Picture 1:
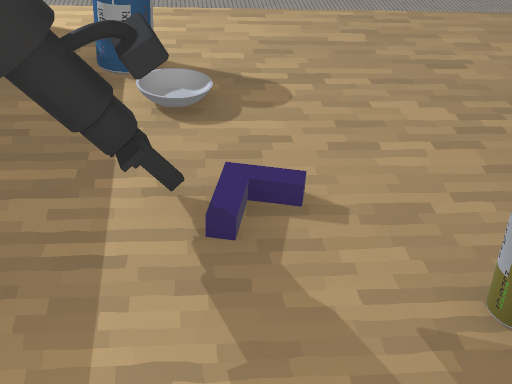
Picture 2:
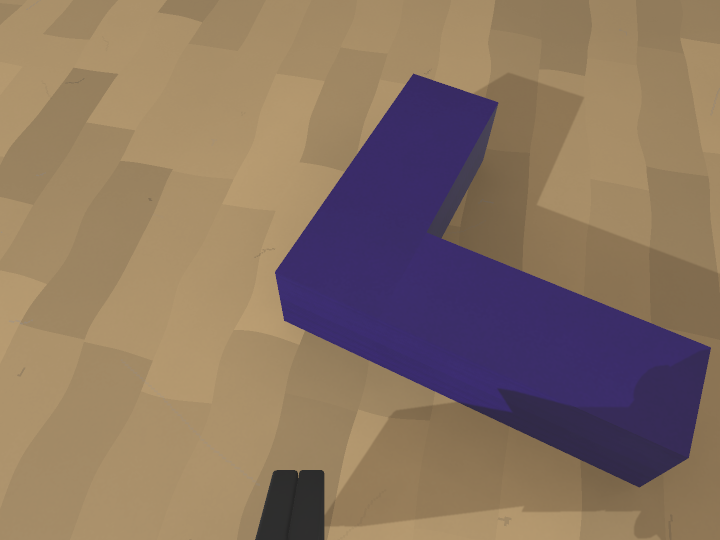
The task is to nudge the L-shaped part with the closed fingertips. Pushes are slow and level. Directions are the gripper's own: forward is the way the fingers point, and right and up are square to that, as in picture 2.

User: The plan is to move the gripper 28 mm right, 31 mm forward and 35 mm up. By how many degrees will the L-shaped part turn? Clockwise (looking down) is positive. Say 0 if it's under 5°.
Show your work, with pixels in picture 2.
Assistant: The push goes from [299, 508] to [423, 308].
In picture 2, it goes mostly up.
The center of mass is at [452, 270].
The push's line passes through the center of mass.
Pushing up, through the center of mass, slides it with almost no turn.
Answer: 0
